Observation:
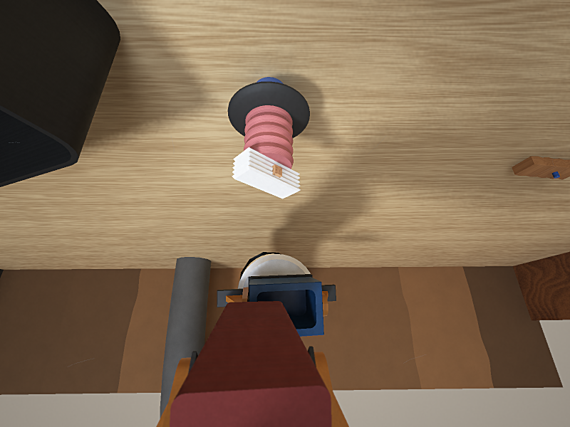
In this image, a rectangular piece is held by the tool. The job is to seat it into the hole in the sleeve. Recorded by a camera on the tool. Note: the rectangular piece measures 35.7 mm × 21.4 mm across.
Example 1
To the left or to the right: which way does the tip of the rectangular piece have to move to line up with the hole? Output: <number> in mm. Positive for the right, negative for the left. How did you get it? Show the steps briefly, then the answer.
Tip at (254, 319), hole at (286, 310)
Gap along the axis ≈ 4.2 mm
Pushed straight in, it lands at (254, 317)
Its miss has a component of 32.2 px to the left
Scale that way ≈ 1.56 px/mm
Offset = 32.2 / 1.56 = 20.6 mm
Final answer: 20.6
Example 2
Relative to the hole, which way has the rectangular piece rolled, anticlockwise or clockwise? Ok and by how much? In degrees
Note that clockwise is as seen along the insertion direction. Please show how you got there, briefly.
Across its tip, its midline runs from (225, 320) to (283, 318)
Matched to the hole, that would run from (225, 321) to (283, 317)
So it's rolled about 2° clockwise
Final answer: clockwise, 2°
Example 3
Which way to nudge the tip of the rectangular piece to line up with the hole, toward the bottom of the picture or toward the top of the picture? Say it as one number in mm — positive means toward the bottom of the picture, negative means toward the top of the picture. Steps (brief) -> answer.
Tip at (254, 319), hole at (286, 310)
Gap along the axis ≈ 4.2 mm
Pushed straight in, it lands at (254, 317)
Its miss has a component of 7.0 px toward the bottom of the picture
Scale that way ≈ 1.63 px/mm
Offset = 7.0 / 1.63 = 4.3 mm
Final answer: -4.3
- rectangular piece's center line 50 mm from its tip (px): (254, 348)
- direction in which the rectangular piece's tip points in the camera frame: [-0.11, 0.15, 0.98]
